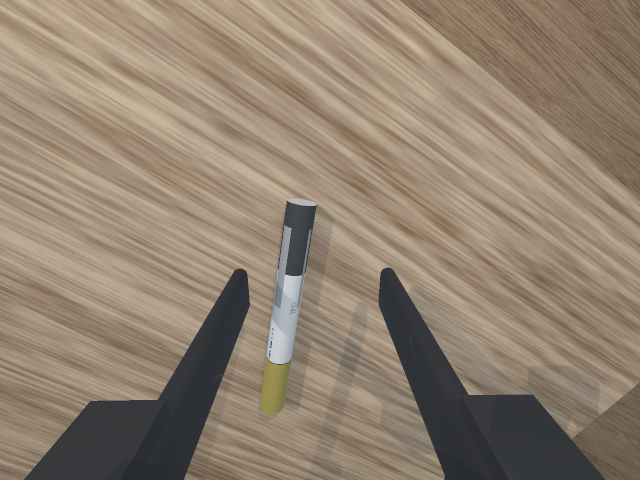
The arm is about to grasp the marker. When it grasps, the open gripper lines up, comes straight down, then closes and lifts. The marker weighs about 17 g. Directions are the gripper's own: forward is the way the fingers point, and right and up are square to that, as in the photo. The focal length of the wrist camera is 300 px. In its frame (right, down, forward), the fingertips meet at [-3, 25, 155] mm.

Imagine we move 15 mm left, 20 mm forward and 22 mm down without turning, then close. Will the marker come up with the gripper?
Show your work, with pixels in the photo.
Open fingertips: [234, 305] and [345, 304]
Their height above the table: 7 mm
Way in: clear.
The fingers overlap it by 10 mm from their tips.
Width at the pads: 18 mm
Once gripped, the pads press on it head-on.
Weight: about 17 g
Center of mass: [285, 315], 6 mm horizontally from the middle of where it's gripped
The pads can hold that.
Answer: Yes.

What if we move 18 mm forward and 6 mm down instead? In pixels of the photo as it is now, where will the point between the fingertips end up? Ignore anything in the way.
[314, 282]

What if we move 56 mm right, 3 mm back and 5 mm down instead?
[422, 299]

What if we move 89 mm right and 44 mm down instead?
[471, 355]

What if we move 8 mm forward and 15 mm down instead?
[314, 304]
